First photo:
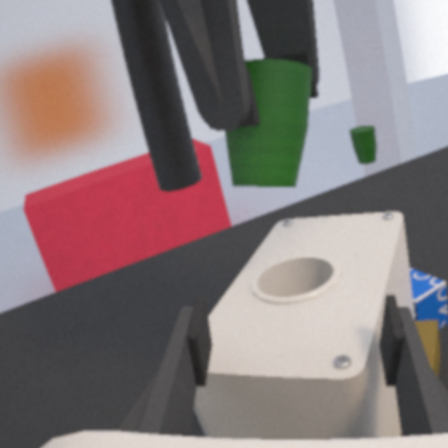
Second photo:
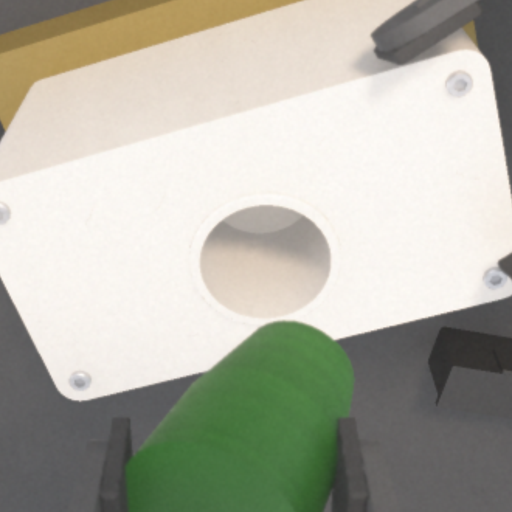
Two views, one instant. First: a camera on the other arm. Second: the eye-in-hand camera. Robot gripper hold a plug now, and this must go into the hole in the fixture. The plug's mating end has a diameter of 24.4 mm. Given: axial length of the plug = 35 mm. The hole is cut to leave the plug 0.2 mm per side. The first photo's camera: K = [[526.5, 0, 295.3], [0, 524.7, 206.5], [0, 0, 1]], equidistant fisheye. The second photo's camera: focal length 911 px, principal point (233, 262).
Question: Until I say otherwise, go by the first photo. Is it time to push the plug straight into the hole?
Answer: Not yet. Tilt the plug's back end 14 degrees left and 17 degrees closer to the camera, pivoting on its leading end. Shift the plug 3.0 mm right and 2.9 mm farther from the camera. Then slide it straight in.
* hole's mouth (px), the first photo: (295, 276)
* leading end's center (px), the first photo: (264, 186)
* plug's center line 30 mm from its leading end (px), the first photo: (267, 84)
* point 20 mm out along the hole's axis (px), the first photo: (282, 218)
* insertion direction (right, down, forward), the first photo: [0.19, 0.92, 0.35]
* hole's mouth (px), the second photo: (265, 263)
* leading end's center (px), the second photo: (297, 369)
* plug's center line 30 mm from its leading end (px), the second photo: (223, 498)
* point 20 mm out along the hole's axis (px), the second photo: (269, 324)
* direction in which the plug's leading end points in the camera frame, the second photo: [0.38, -0.47, 0.80]
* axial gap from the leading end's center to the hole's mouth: 32.0 mm
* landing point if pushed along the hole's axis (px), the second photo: (287, 266)
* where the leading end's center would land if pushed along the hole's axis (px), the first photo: (286, 282)
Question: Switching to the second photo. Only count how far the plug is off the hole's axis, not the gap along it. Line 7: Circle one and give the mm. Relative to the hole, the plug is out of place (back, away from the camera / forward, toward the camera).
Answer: Back, away from the camera, 0.9 mm
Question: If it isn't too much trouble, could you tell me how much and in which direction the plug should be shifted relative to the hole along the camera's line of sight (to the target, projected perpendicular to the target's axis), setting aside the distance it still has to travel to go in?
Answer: 0.9 mm toward the camera
